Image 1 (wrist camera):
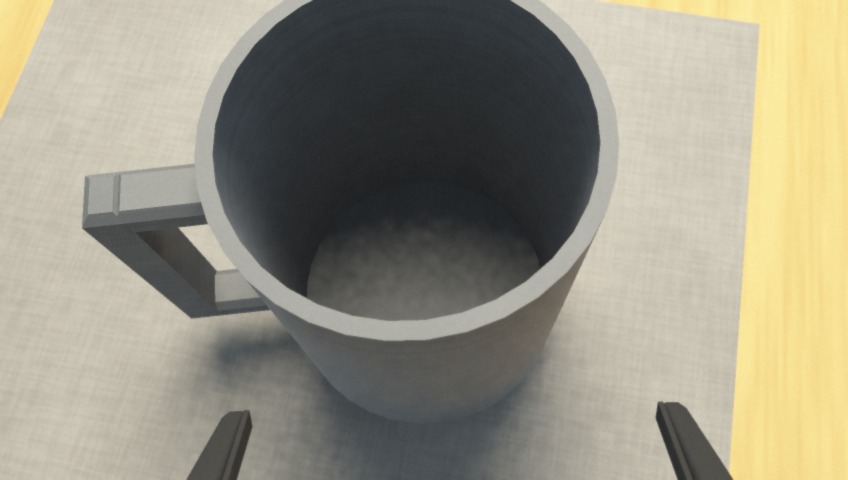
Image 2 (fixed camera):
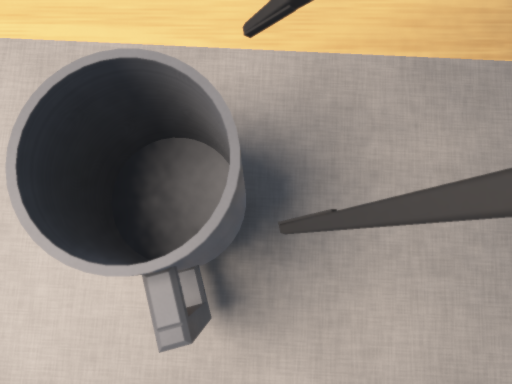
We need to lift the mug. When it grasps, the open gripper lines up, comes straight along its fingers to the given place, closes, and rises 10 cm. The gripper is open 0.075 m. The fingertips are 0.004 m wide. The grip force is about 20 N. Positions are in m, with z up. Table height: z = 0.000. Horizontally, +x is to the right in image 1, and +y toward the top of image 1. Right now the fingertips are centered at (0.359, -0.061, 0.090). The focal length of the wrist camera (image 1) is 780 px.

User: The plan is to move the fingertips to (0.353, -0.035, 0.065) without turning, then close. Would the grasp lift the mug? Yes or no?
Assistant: No
